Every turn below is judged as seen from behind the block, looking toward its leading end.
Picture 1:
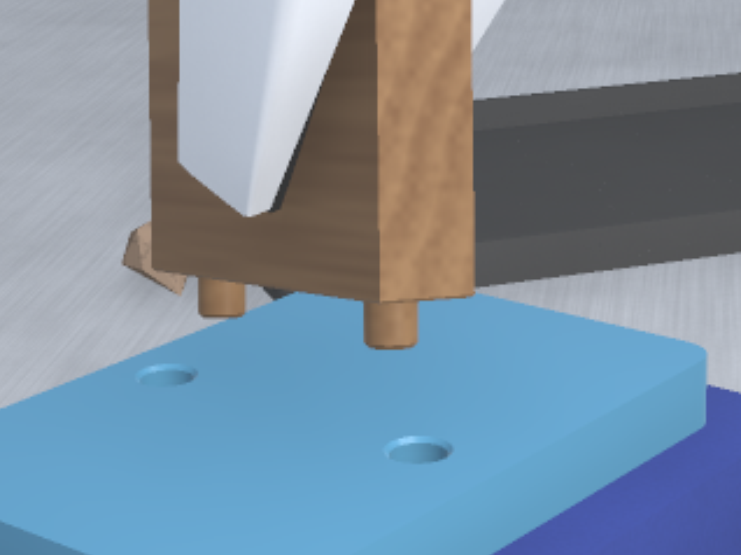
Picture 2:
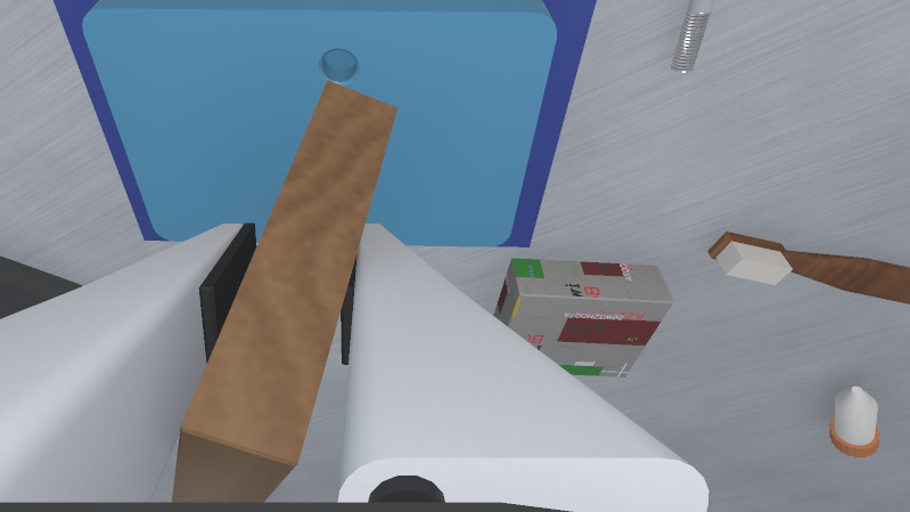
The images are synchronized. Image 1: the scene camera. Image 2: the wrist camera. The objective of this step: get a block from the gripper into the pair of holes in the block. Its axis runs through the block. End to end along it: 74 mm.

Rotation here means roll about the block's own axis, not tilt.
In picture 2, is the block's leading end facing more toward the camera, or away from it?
away

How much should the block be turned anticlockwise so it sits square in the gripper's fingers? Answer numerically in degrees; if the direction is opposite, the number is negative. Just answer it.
+18

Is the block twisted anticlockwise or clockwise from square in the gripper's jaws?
clockwise
